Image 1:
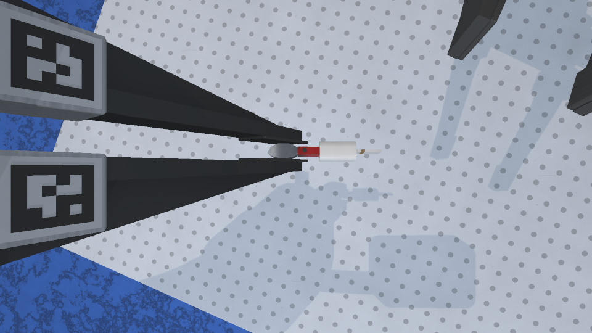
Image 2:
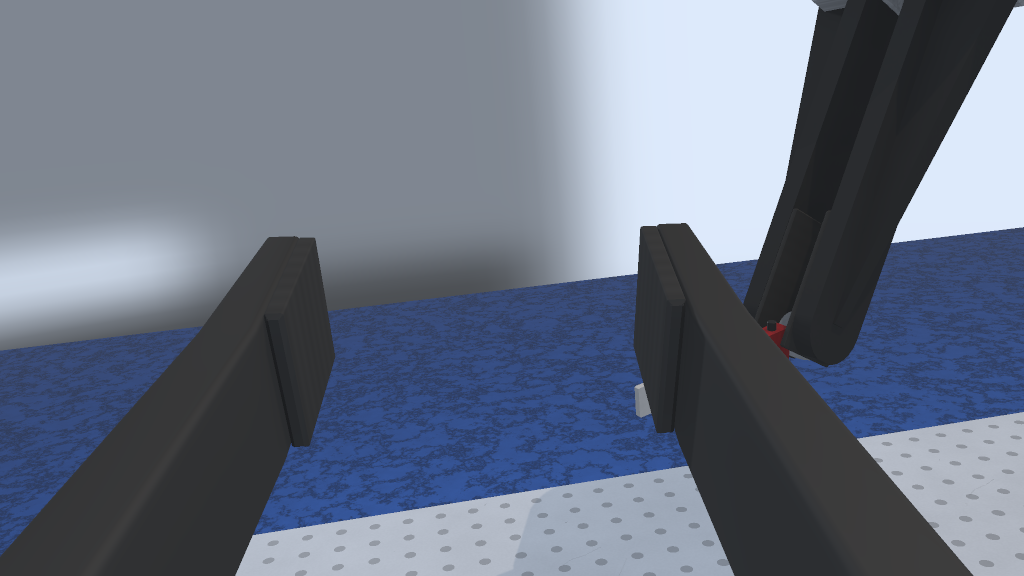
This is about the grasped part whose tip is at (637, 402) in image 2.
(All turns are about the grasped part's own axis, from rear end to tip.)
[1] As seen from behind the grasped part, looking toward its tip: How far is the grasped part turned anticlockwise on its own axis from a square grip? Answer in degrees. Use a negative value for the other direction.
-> 6
